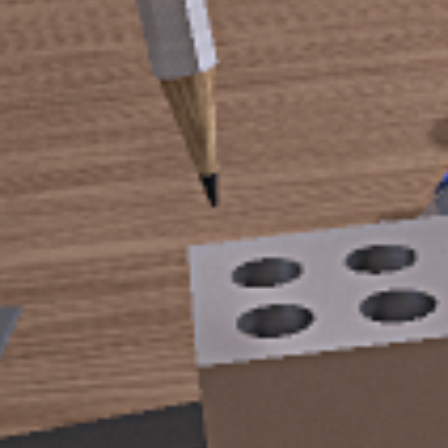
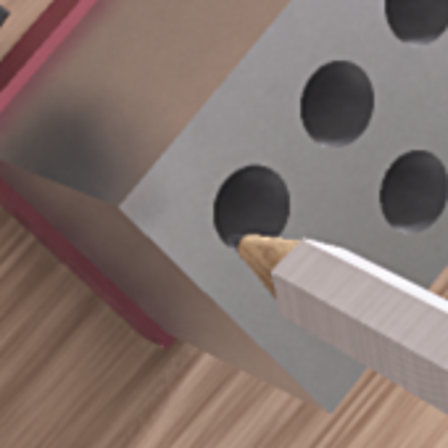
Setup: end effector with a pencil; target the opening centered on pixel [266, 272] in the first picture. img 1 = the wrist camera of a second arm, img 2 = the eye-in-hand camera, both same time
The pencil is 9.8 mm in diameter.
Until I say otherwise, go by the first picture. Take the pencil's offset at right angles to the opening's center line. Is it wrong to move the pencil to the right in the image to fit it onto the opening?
No
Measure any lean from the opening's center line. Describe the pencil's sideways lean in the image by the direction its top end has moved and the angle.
Left, 5°
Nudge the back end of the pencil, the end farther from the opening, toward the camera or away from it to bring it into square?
Toward the camera
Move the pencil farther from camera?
No
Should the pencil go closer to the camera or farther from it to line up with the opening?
Closer
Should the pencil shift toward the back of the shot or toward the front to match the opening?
Toward the front
